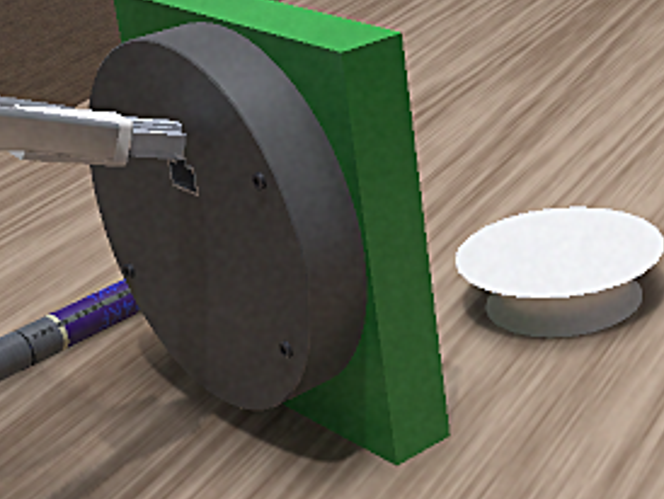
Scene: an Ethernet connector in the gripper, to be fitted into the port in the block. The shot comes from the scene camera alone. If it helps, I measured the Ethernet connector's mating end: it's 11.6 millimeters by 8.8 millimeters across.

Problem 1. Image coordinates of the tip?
(176, 142)
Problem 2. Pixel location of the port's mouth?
(183, 176)
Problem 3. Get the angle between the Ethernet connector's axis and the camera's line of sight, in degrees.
66°
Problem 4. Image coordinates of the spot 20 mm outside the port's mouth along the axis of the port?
(117, 200)
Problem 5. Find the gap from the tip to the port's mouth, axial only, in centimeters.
0.44 cm
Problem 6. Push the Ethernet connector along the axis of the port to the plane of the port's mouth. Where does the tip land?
(190, 137)
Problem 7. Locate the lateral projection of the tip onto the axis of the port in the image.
(168, 182)
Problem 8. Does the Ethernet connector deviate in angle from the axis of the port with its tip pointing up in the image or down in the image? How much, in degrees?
down, 22°
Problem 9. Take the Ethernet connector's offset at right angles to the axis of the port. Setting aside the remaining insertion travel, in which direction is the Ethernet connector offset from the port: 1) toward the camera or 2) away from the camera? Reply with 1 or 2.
1
